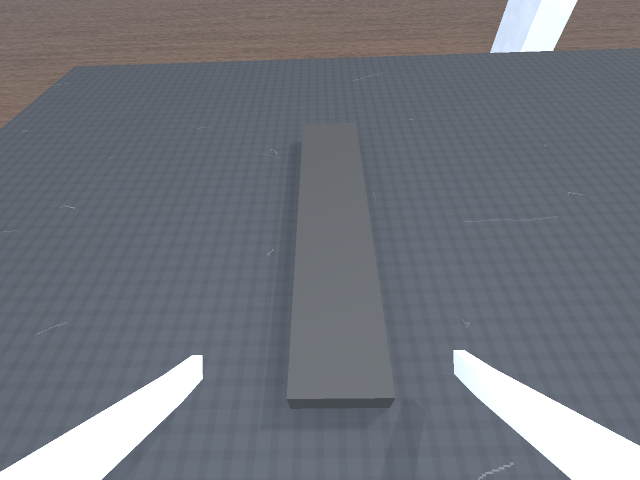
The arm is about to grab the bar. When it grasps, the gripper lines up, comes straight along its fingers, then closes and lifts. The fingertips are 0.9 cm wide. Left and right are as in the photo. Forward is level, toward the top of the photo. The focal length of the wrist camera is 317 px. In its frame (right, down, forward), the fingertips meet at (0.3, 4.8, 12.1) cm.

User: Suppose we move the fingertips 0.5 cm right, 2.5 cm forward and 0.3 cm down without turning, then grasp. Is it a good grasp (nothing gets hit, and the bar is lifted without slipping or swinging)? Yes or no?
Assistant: No
